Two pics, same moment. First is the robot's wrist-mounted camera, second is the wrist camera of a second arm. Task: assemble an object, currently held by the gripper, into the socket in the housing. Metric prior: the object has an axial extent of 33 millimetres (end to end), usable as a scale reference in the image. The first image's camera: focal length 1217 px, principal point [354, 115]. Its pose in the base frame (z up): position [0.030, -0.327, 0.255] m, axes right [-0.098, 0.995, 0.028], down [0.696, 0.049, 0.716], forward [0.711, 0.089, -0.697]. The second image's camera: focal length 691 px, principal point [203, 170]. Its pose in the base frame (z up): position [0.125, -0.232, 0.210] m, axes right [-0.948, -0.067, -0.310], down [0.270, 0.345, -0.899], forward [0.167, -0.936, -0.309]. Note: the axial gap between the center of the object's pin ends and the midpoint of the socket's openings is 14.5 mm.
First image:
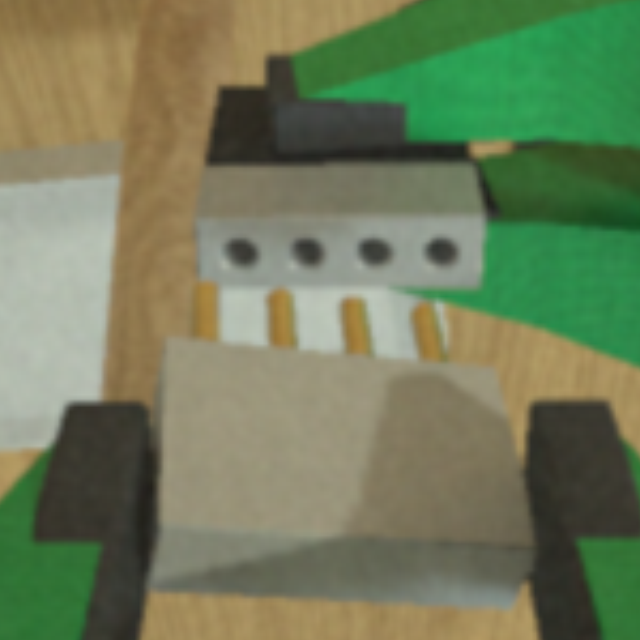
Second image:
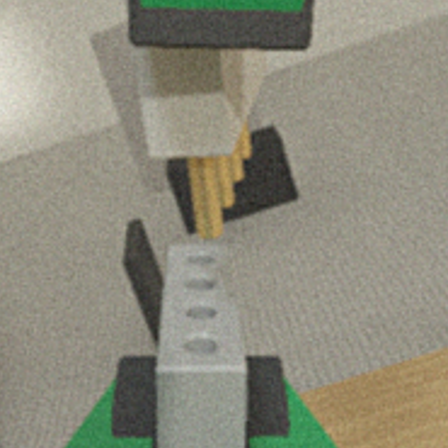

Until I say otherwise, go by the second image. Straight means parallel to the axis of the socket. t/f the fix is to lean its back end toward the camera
false

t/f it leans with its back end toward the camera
true

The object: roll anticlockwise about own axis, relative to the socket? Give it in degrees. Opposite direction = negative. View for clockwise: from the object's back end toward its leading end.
-12

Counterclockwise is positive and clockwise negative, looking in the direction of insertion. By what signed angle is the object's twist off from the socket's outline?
-12°

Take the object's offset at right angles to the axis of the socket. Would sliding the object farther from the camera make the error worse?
Yes

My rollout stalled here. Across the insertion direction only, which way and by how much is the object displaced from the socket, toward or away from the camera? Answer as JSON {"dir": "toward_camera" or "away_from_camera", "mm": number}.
{"dir": "away_from_camera", "mm": 2.7}

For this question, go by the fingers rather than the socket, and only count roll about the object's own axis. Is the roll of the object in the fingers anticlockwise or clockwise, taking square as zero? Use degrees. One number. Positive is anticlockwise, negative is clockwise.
-13

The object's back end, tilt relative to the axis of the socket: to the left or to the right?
Left

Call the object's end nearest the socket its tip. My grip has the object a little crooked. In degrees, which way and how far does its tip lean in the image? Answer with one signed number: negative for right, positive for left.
-7°
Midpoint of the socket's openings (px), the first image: [339, 254]
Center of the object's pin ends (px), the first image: [316, 302]
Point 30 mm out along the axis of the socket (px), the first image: [341, 427]
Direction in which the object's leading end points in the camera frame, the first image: [-0.10, -0.56, 0.82]
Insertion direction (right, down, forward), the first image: [-0.02, -0.46, 0.89]
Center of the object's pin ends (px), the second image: [227, 189]
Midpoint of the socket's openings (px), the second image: [200, 295]
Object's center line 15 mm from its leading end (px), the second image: [214, 81]
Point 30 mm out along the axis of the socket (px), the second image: [200, 78]
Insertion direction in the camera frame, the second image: [0.00, 0.95, 0.31]
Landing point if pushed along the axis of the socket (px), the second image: [225, 286]
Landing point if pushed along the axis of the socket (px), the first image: [317, 229]
